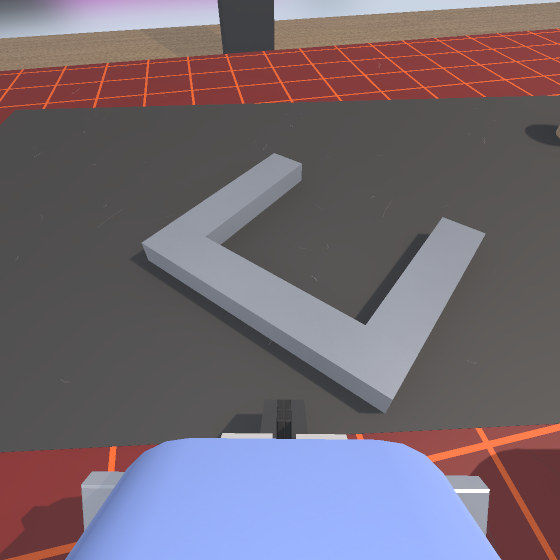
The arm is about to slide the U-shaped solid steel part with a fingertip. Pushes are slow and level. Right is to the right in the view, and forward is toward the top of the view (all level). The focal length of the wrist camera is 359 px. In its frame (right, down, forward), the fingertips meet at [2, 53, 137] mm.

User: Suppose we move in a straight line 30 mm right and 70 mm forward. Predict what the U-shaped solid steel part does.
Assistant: It slides, and turns counterclockwise by about 20° (seen from above).
